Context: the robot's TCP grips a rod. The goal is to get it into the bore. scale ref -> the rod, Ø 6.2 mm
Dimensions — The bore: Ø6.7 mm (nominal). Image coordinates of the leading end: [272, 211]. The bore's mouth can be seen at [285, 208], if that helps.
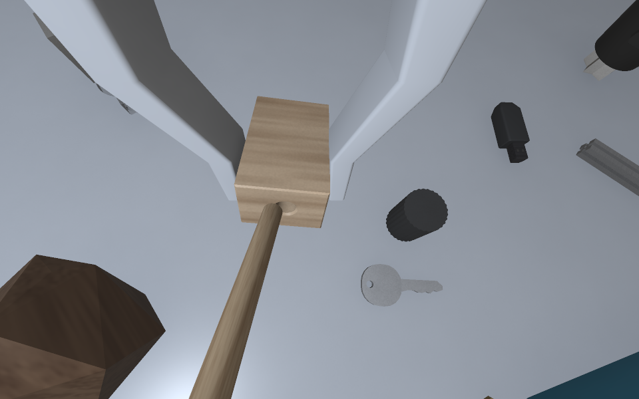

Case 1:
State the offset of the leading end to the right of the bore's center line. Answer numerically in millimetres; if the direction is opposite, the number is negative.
-3.8

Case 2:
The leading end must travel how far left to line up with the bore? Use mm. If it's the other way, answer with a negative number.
-3.8

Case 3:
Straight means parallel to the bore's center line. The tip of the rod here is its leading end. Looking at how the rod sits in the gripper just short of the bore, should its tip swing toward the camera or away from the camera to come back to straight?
Its tip should swing 20.7° toward the camera.

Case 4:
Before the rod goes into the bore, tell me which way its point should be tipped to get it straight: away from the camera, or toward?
Toward

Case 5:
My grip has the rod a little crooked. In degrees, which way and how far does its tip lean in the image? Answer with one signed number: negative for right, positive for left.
-5.7°

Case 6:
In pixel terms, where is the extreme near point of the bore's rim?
[286, 202]

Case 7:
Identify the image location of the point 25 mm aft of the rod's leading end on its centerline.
[253, 270]

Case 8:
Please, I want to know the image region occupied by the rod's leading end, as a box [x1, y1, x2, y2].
[263, 203, 282, 219]

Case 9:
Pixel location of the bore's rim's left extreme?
[275, 207]

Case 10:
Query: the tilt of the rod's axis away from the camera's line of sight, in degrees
36.5°

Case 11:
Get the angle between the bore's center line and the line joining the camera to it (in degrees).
55.7°

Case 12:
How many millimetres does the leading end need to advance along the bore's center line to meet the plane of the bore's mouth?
1.7 mm

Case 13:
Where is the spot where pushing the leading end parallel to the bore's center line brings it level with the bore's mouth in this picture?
[273, 207]
